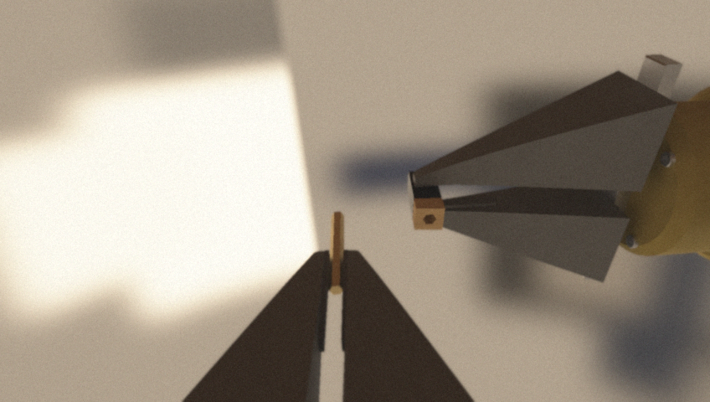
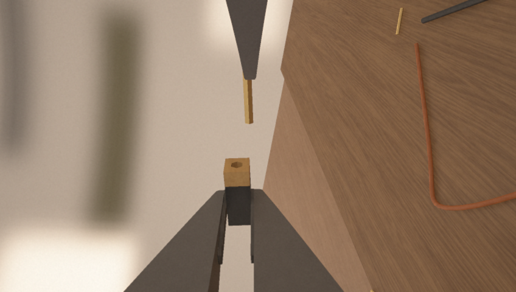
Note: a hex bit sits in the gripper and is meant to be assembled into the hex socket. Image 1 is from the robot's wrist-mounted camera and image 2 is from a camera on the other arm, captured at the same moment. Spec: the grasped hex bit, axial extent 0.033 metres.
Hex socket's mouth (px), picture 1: [429, 219]
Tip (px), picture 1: [337, 215]
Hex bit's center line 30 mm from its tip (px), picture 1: [336, 283]
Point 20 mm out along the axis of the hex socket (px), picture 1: [439, 260]
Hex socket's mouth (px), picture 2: [236, 164]
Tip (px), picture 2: [249, 122]
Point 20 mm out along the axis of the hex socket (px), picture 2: [233, 111]
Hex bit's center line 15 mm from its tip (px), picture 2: [247, 88]
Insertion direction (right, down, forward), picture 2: [0.03, 0.88, 0.47]
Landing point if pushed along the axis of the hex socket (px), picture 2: [249, 128]
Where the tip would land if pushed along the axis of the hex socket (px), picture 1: [338, 210]
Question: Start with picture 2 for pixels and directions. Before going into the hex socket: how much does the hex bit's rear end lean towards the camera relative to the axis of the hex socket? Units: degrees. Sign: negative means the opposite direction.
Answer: 1
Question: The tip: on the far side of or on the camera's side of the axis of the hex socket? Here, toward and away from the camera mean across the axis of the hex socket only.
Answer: Far side
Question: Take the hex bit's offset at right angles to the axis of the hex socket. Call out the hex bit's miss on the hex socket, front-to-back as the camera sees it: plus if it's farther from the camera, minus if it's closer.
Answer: +29 mm
